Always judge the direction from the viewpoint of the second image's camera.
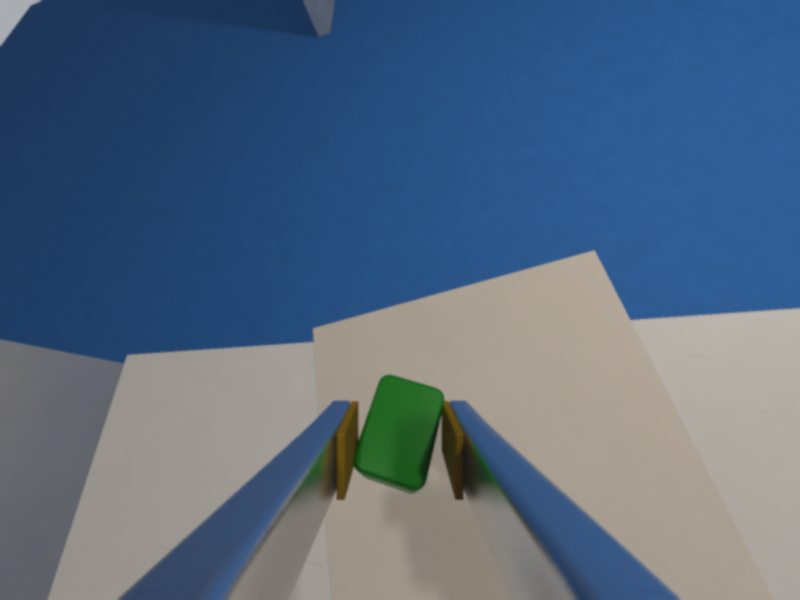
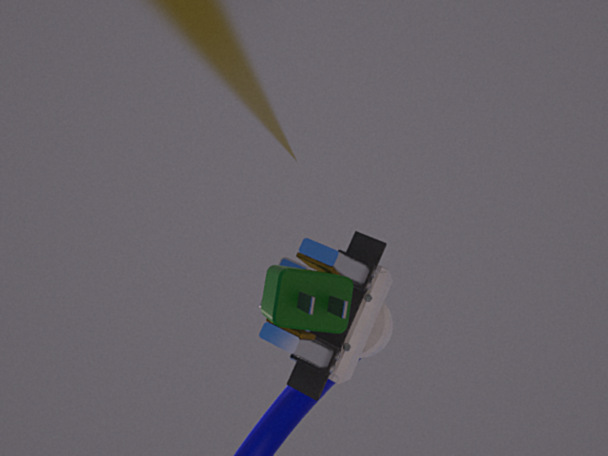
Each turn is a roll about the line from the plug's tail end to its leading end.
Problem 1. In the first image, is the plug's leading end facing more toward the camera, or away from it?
away
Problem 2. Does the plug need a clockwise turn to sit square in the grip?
yes
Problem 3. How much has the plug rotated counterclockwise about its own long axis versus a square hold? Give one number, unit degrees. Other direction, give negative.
+17
